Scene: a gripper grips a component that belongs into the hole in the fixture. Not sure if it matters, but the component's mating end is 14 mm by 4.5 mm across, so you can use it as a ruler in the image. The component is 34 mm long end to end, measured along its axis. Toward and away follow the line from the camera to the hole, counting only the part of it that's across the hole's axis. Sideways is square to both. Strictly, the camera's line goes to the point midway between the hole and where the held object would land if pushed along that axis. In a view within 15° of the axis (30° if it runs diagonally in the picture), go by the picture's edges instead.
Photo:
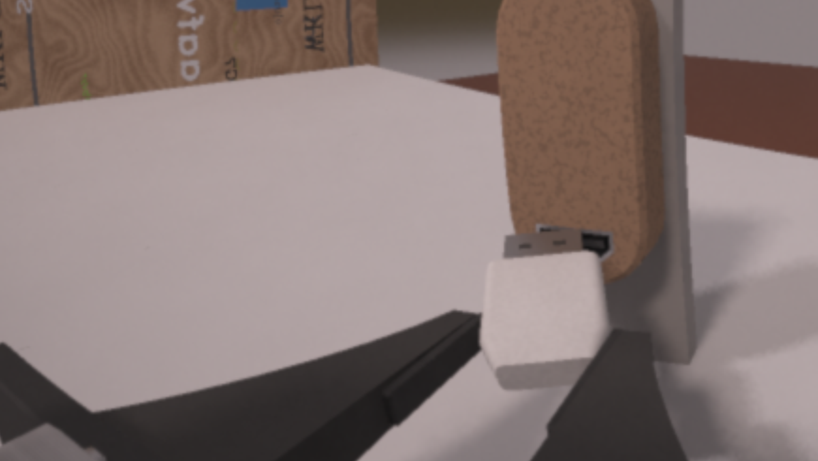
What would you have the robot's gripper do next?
Swing the component's rear end 26° toward the top of the picture and 11° away from the viewer, pivoting on its leading end. Shift the component 3.9 mm toward the bottom of the picture and 2.8 mm toward the viewer. Then slide it straight in.
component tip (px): (544, 241)
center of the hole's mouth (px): (574, 243)
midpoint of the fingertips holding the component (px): (550, 335)
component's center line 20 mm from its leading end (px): (545, 312)
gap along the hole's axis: 3.0 mm
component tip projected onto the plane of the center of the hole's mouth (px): (551, 235)
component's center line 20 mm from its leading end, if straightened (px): (489, 287)
